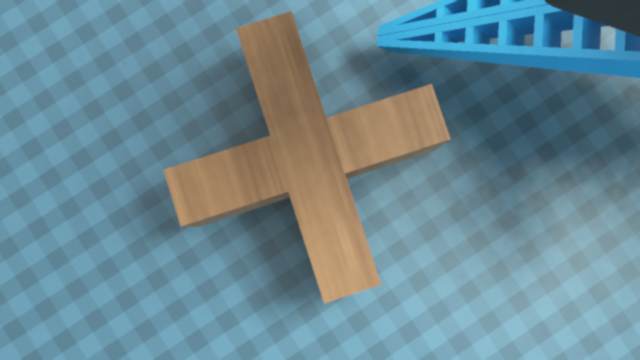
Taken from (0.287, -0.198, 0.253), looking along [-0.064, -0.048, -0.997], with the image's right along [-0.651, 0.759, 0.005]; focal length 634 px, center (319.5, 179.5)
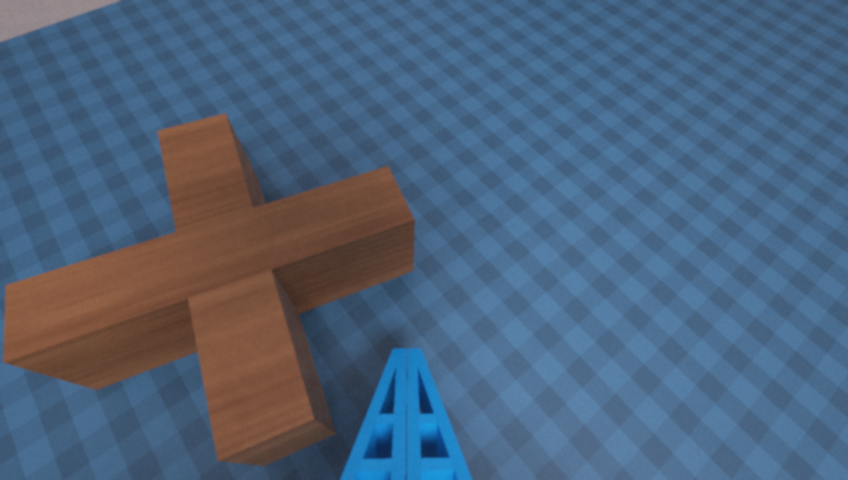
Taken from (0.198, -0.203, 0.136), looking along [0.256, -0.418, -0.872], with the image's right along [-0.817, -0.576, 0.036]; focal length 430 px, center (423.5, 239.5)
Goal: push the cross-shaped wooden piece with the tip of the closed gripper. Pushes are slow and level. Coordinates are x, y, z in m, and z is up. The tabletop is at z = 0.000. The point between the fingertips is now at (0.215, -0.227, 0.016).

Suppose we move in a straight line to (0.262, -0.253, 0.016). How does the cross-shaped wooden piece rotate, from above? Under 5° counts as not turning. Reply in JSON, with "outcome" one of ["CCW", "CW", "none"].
{"outcome": "CCW"}

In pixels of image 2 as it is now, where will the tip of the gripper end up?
(338, 211)

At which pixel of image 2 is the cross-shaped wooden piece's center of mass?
(243, 276)

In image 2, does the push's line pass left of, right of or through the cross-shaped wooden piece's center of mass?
Right of it
